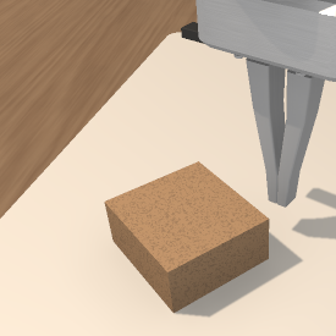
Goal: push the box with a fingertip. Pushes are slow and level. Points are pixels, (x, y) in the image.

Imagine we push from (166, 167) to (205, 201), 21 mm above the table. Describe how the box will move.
It slides, and turns clockwise by about 25° (seen from above).
